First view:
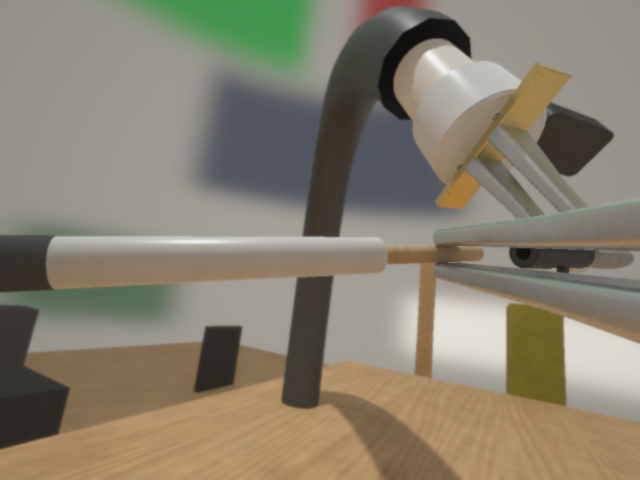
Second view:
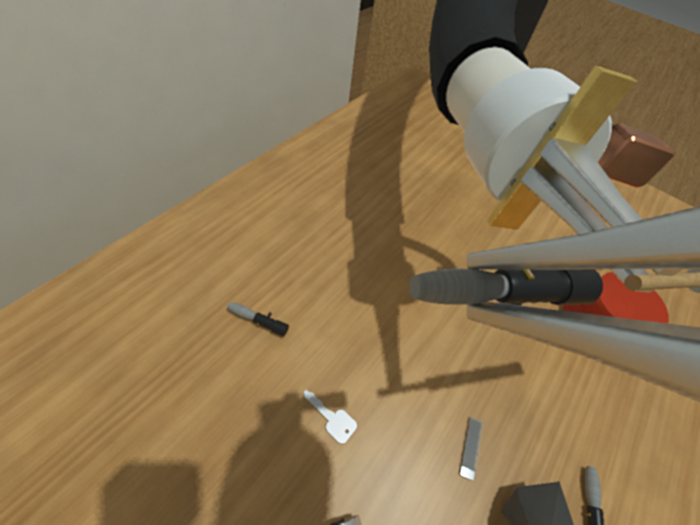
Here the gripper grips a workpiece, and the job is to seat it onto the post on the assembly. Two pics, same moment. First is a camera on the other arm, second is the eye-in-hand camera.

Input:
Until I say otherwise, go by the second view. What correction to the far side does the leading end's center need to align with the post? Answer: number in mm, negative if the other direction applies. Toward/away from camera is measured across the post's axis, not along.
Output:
0

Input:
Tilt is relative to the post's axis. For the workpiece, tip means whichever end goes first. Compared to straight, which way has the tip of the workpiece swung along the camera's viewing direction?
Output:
Toward the camera
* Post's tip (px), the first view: (476, 253)
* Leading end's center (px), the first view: (523, 252)
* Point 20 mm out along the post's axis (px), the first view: (514, 252)
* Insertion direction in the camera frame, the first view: [-0.92, 0.00, -0.39]
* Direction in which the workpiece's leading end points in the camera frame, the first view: [-0.94, -0.06, -0.33]
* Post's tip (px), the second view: (633, 282)
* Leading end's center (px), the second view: (585, 284)
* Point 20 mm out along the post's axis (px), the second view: (595, 284)
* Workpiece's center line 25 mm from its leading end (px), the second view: (523, 285)
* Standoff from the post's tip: 25 mm
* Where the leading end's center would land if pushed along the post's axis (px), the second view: (633, 282)
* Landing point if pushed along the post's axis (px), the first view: (476, 253)
